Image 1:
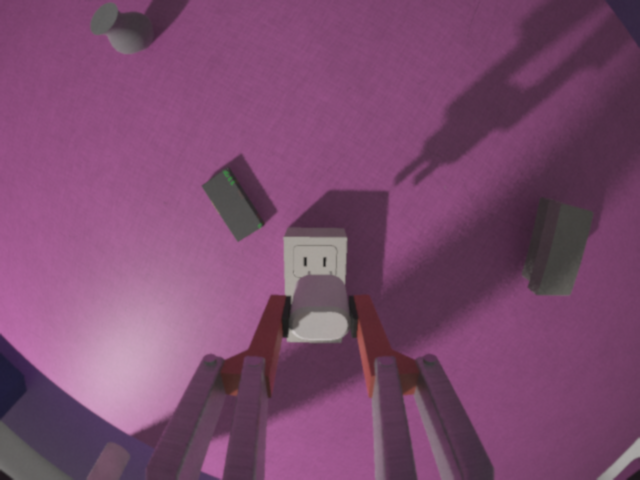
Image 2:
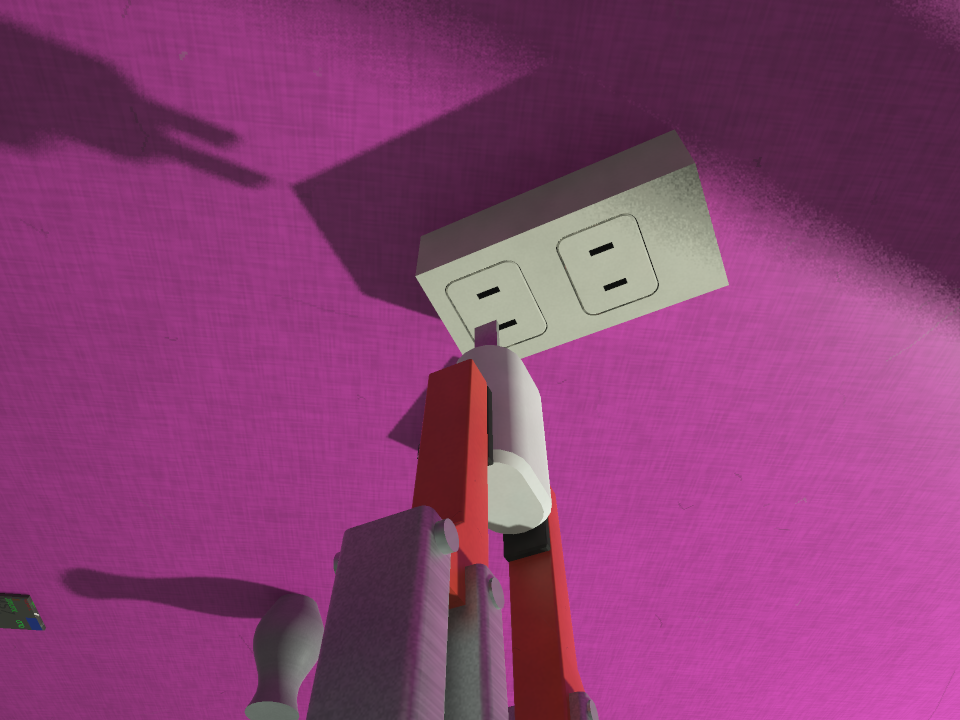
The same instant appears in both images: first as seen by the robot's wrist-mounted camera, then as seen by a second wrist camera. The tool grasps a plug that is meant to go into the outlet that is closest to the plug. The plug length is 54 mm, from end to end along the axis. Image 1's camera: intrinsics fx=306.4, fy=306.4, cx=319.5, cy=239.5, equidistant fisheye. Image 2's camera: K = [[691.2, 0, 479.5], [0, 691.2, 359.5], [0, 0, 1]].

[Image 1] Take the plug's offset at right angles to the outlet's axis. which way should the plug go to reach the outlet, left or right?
left
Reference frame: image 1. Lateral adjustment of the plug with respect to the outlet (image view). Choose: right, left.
Left
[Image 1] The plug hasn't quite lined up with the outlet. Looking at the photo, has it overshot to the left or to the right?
It has overshot to the right.
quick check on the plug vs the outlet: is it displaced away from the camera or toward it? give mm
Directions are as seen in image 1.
away from the camera, 0.8 mm
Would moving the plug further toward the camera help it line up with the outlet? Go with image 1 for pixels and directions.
Yes
